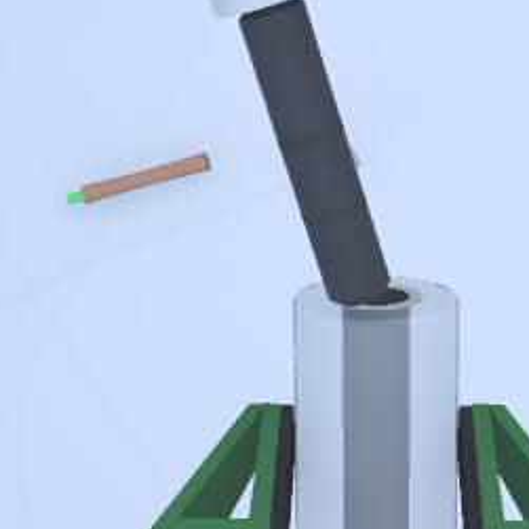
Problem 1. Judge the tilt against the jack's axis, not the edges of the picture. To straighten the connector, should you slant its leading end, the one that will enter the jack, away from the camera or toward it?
toward
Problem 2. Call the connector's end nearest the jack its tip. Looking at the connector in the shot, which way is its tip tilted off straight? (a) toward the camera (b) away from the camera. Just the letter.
b
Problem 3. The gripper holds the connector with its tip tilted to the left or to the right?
The tip is tilted to the right.
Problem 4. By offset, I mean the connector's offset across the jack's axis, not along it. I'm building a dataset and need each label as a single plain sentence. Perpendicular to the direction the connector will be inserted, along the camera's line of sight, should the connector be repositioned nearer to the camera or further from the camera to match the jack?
It should be repositioned further from the camera.
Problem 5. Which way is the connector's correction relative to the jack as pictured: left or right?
Right
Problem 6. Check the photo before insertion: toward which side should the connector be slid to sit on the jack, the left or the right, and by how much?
The right, 1.4 mm
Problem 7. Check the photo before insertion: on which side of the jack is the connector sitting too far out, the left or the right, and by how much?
The left, 1.4 mm
